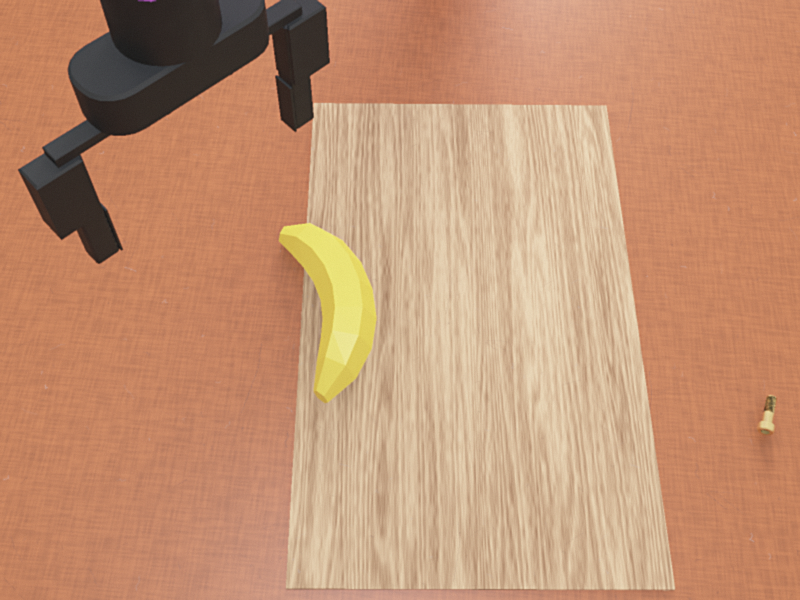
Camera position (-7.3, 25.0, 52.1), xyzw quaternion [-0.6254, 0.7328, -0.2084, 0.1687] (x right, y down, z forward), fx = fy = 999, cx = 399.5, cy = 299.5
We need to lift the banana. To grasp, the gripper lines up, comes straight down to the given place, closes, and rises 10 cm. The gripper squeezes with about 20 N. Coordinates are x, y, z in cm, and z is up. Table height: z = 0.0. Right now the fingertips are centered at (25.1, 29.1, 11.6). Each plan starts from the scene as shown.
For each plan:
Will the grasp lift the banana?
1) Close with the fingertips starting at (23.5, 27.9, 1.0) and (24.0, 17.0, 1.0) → Yes.
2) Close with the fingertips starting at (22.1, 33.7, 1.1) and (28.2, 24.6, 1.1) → No.
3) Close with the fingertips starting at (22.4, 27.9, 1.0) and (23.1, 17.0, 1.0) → Yes.
